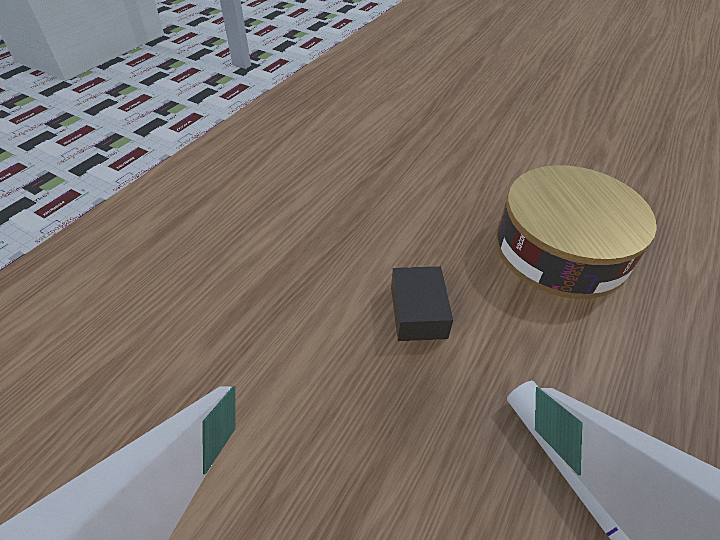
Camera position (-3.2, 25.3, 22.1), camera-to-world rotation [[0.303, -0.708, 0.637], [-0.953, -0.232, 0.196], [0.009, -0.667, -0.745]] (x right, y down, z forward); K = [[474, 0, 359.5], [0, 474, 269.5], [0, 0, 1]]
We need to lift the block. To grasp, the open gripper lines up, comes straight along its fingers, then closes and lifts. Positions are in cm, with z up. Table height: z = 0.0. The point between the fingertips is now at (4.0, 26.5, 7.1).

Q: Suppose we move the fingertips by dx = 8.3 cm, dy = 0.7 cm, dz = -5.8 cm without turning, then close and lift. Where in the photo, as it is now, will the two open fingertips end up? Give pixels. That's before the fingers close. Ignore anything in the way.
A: (315, 314) and (501, 315)

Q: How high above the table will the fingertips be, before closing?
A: 1.3 cm

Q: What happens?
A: It's held firmly, and lifts cleanly.

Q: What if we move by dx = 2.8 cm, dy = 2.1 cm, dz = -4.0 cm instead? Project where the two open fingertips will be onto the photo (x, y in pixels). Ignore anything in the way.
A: (239, 377) and (464, 378)

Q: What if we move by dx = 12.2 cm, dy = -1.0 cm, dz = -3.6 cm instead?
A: (368, 245) and (550, 246)
